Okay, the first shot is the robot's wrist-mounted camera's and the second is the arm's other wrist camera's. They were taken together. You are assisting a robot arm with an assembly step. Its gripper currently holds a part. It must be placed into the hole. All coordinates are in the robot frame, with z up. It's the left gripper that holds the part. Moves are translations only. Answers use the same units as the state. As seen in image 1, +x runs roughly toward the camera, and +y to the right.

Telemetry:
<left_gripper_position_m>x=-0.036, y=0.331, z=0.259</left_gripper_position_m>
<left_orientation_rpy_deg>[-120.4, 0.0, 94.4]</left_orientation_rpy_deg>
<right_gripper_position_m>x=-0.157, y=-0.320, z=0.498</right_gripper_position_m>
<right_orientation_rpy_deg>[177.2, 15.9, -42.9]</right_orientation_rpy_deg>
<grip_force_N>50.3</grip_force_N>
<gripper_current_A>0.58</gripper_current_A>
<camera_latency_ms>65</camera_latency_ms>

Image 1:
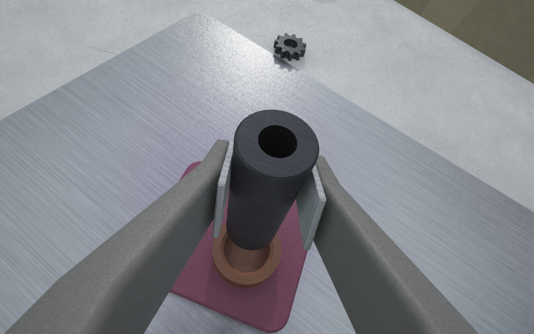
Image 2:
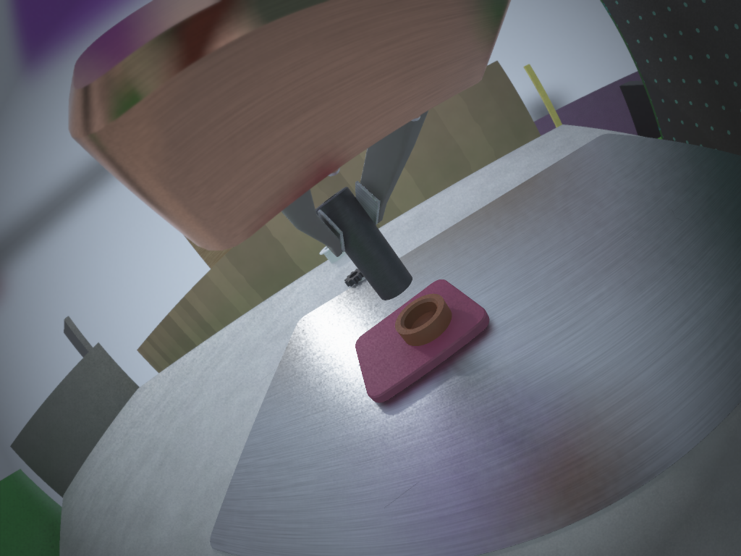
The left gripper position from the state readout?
x=-0.036, y=0.331, z=0.259

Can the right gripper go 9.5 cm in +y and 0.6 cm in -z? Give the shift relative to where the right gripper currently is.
x=0.000, y=0.095, z=-0.006

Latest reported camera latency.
65 ms
